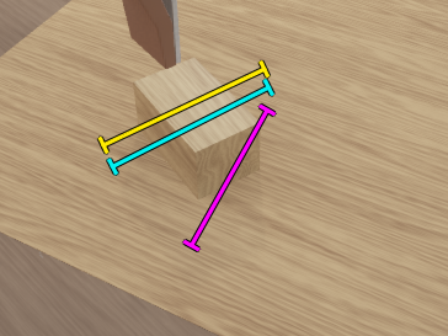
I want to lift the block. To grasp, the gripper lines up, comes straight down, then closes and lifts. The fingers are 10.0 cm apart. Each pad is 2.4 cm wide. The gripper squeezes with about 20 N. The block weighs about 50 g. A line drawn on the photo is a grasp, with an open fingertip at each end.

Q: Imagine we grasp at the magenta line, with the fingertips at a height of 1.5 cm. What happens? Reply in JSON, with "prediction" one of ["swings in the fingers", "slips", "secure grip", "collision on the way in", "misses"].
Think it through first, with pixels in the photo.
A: Open fingertips: [191, 245] and [267, 110]
Way in: clear.
The fingers overlap it by 1.9 cm from their tips.
They meet a corner or a slope.
That's too steep for friction to hold.
Answer: {"prediction": "slips"}
